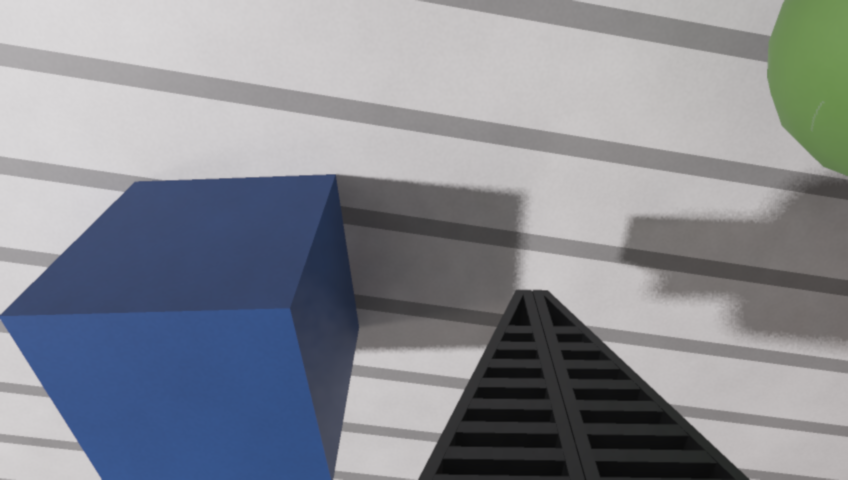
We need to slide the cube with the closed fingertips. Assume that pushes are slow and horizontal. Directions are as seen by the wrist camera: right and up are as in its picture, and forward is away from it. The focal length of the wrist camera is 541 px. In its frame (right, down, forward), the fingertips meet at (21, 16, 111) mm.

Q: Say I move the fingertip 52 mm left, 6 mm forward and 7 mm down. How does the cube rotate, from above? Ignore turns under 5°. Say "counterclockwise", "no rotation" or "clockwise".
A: no rotation

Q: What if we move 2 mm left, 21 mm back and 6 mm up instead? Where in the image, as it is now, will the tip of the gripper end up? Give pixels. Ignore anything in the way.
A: (540, 297)

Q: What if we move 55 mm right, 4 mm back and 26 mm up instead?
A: (810, 189)

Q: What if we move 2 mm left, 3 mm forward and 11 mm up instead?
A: (515, 260)

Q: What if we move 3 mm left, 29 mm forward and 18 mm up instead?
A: (495, 232)

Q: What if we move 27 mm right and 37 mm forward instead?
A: (602, 297)

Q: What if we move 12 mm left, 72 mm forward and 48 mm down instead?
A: (452, 428)

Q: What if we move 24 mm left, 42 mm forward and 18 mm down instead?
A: (415, 359)
